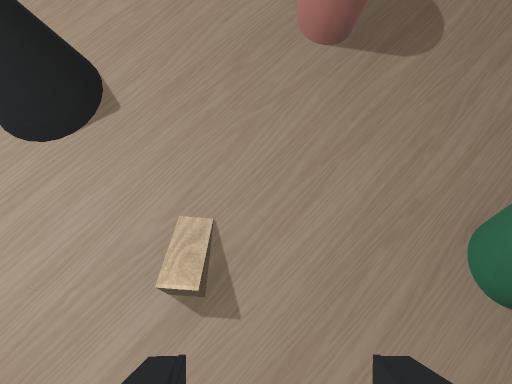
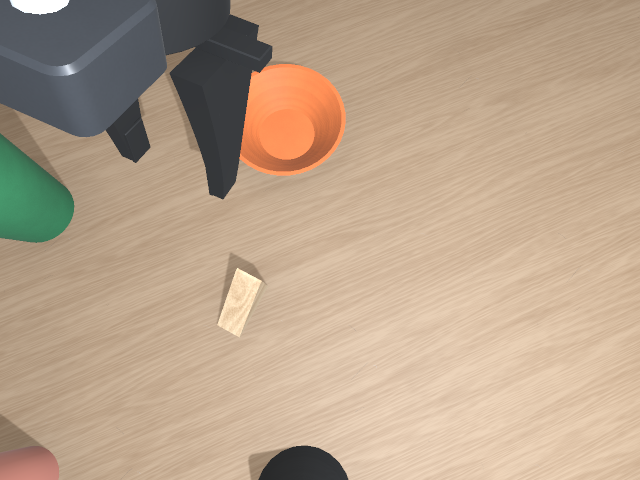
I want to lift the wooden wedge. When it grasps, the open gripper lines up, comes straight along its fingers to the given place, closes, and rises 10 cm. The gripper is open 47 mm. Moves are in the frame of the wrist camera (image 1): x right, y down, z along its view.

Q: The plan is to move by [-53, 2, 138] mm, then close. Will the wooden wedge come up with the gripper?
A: Yes.

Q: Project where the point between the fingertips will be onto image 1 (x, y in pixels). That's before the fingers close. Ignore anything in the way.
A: [177, 274]

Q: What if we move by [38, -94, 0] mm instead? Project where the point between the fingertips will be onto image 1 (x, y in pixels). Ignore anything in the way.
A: [428, 9]
